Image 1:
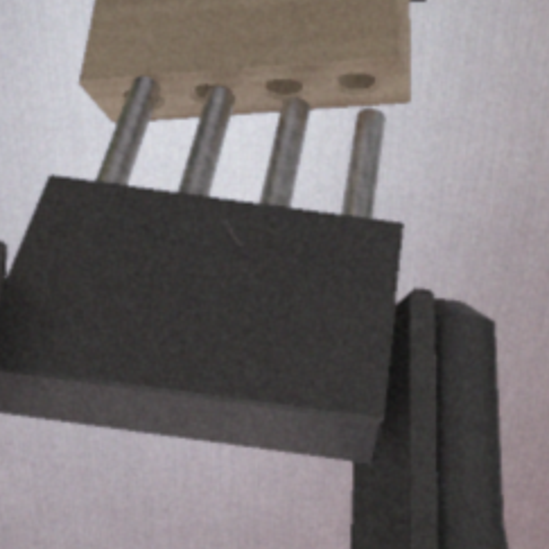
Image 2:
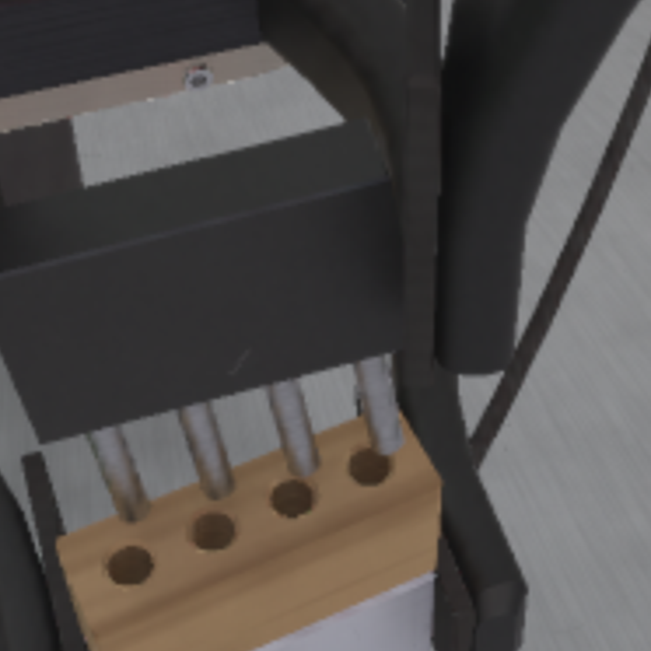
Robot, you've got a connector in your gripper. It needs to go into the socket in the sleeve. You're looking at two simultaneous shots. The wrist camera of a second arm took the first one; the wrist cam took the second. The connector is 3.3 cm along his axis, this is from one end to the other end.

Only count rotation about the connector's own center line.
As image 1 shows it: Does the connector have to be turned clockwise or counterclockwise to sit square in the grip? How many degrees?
13° clockwise
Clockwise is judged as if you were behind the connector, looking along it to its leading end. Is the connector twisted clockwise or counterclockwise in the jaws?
Counterclockwise
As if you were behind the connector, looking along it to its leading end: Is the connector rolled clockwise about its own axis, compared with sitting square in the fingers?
No
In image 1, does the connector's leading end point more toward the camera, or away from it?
Away
